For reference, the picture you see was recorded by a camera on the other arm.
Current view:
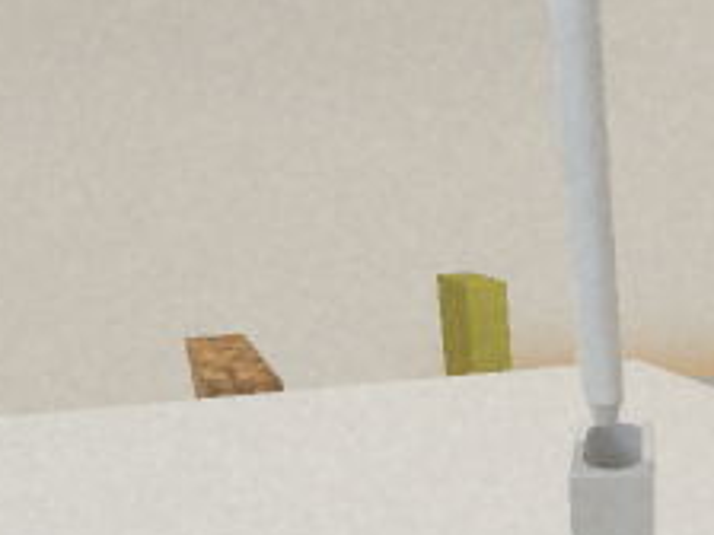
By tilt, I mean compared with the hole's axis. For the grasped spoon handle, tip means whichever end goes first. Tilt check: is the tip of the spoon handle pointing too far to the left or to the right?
right
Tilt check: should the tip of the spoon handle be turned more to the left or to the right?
left
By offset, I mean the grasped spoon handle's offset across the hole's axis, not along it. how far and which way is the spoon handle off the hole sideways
1.5 mm left
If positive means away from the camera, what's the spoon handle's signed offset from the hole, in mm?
-3.6 mm
